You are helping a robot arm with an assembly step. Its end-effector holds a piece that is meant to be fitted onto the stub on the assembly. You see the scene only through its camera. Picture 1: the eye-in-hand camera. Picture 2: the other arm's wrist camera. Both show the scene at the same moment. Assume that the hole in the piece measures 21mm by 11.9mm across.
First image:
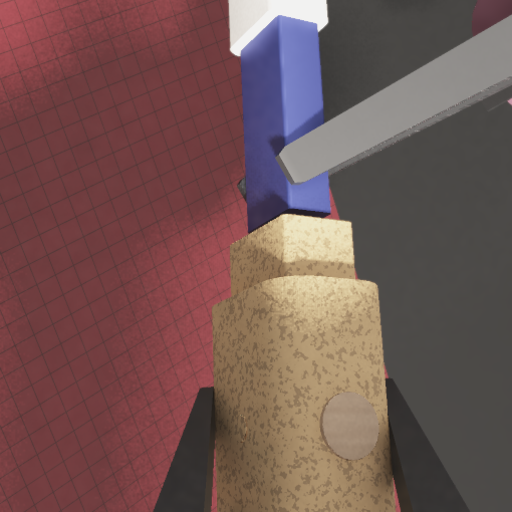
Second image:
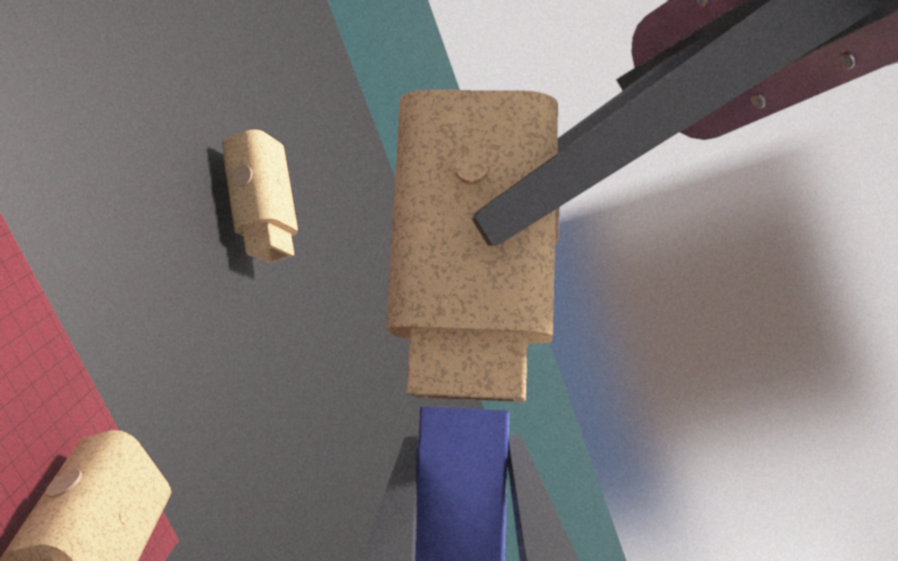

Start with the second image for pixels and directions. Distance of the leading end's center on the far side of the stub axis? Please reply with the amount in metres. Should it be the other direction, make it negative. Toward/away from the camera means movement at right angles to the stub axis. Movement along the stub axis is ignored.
0.0003
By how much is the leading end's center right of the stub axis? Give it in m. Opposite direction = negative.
0.0004
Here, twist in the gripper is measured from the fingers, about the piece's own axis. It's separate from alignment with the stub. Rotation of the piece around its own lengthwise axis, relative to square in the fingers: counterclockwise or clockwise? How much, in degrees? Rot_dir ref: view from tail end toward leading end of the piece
clockwise, 29°
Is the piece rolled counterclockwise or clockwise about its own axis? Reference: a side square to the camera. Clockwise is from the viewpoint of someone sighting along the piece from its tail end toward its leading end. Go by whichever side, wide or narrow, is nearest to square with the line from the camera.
clockwise
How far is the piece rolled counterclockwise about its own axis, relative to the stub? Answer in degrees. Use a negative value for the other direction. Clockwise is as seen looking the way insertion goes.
0
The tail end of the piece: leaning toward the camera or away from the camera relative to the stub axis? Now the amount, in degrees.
0°
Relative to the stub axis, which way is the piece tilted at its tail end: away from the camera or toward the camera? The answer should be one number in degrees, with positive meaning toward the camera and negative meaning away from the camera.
0
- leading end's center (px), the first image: x=288, y=233
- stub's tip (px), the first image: x=288, y=223
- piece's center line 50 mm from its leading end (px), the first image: x=300, y=468
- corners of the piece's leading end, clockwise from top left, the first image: x=227, y=245, x=283, y=212, x=353, y=221, x=292, y=252
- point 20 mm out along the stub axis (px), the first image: x=293, y=312
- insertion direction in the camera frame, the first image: [-0.04, -0.95, 0.31]
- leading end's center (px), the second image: x=467, y=398
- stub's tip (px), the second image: x=465, y=409
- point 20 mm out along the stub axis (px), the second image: x=469, y=322
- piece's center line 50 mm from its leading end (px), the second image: x=476, y=188
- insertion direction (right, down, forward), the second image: [-0.05, 0.98, -0.18]
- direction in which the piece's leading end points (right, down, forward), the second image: [-0.05, 0.98, -0.18]
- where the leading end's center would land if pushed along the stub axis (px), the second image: x=467, y=409
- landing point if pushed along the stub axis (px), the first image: x=287, y=223
